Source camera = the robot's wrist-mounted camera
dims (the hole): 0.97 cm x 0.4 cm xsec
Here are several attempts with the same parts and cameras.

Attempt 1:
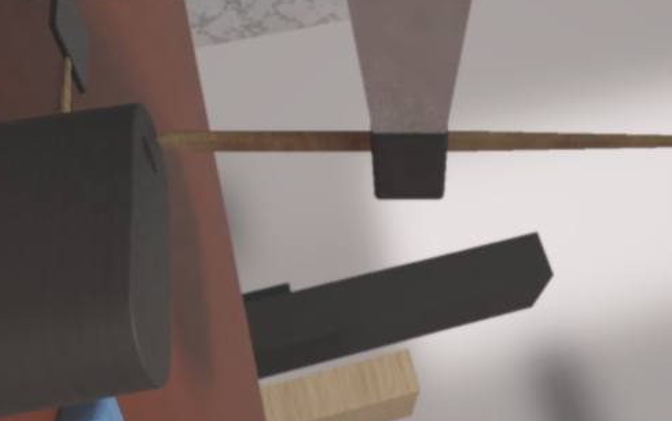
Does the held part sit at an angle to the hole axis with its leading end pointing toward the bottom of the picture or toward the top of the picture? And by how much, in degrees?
8.3° up

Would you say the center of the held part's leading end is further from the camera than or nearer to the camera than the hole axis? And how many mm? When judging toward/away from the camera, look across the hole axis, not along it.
1.5 mm further

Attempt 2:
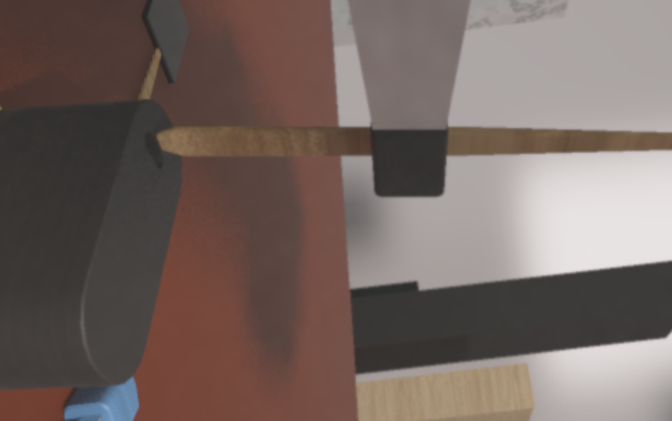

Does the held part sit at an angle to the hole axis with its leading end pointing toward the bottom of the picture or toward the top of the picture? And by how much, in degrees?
3.7° up

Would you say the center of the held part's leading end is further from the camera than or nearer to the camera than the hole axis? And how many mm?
0.2 mm further

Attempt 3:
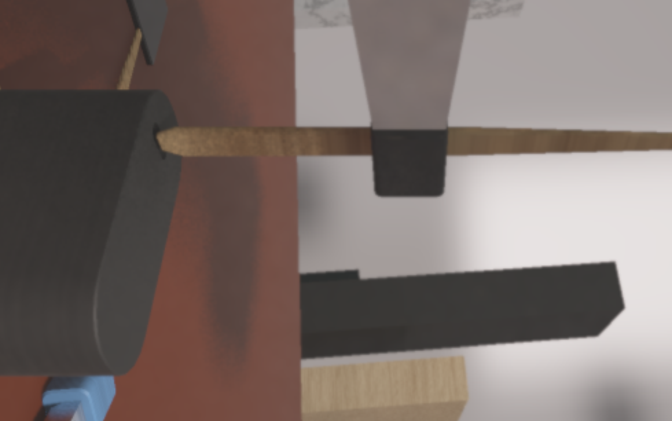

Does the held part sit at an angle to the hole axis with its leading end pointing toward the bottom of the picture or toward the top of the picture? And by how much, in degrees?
0.0°

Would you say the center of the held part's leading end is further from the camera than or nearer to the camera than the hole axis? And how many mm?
0.0 mm

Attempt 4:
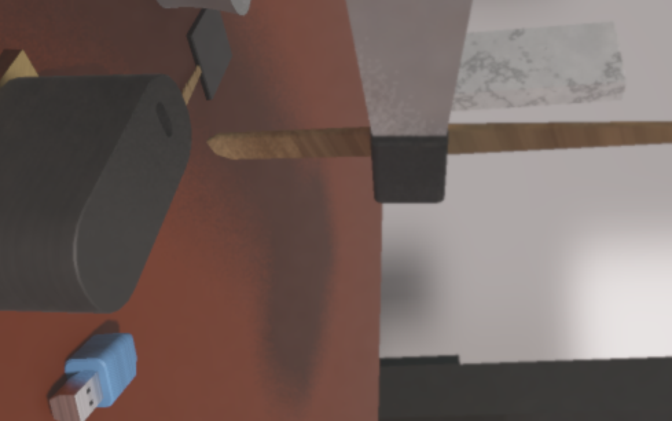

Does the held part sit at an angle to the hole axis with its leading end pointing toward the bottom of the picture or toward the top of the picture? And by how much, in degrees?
1.4° down

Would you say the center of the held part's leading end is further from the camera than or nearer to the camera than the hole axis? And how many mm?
5.8 mm further

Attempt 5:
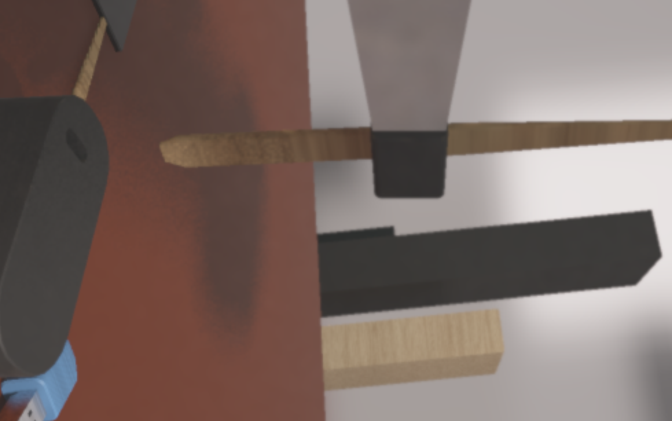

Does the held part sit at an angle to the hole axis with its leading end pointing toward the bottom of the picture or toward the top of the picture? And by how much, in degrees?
0.3° down

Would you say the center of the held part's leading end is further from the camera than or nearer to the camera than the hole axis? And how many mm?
1.7 mm nearer
